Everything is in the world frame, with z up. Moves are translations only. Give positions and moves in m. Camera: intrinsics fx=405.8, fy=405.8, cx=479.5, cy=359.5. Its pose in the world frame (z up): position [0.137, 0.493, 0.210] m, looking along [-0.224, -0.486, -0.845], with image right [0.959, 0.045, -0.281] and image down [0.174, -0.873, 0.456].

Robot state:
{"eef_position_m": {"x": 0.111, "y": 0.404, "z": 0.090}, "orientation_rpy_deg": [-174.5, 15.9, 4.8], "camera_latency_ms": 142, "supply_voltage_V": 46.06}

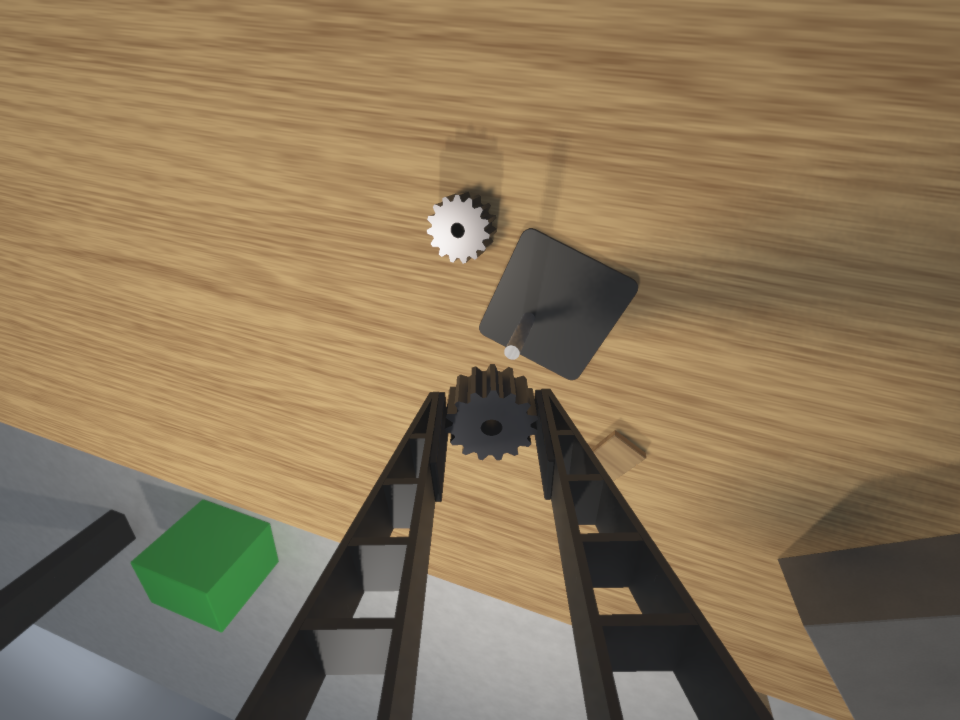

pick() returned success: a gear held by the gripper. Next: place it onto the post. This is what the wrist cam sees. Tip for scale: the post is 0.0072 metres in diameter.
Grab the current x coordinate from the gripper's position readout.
0.111

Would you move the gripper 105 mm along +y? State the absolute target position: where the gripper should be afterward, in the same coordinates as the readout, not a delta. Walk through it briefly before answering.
Now at {"x": 0.111, "y": 0.404, "z": 0.090}
Move by {"x": 0.000, "y": 0.105, "z": 0.000}
x: 0.111 + 0.000 = 0.111
y: 0.404 + 0.105 = 0.509
z: 0.090 + 0.000 = 0.090
Final answer: {"x": 0.111, "y": 0.509, "z": 0.090}

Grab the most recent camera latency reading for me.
142 ms

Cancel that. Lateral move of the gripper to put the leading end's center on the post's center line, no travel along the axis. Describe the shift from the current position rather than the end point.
{"x": -0.001, "y": -0.001, "z": 0.000}
